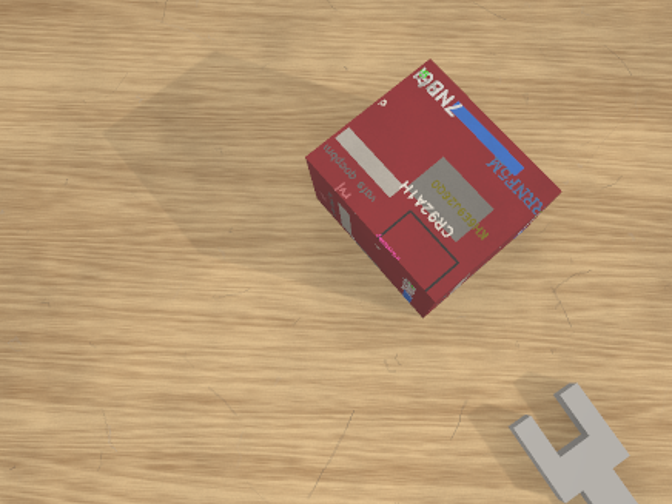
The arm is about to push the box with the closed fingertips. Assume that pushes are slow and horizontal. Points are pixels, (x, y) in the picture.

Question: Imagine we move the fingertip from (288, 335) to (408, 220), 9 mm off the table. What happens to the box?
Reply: It slides along with almost no turn.
